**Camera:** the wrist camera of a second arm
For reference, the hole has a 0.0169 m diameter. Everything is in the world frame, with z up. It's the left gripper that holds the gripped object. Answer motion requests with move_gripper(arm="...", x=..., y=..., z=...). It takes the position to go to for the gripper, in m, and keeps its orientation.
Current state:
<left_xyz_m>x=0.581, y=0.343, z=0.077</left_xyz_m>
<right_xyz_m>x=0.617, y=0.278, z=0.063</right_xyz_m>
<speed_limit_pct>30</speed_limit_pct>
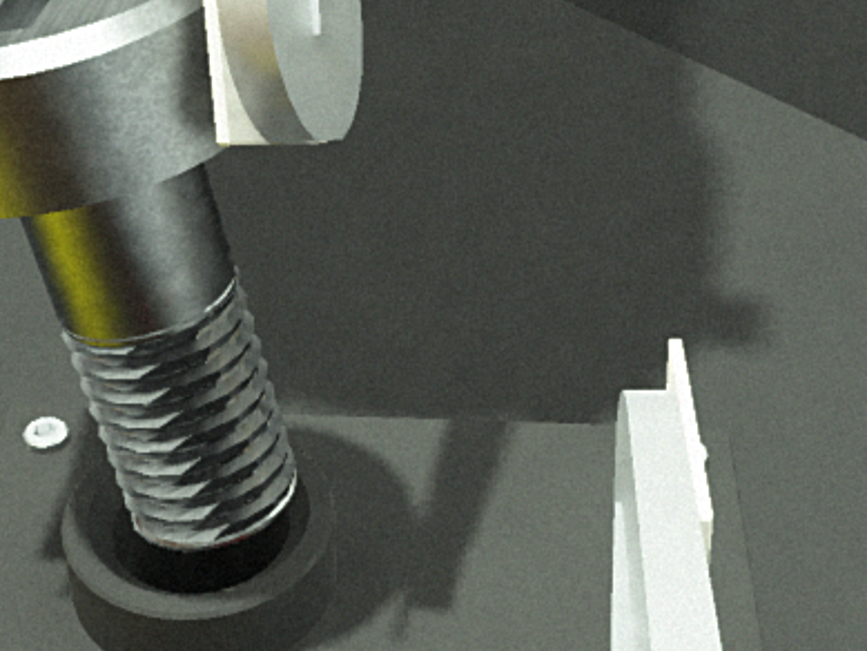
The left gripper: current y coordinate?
0.343 m
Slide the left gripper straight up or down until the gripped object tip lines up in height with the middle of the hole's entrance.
move_gripper(arm="left", x=0.581, y=0.343, z=0.073)
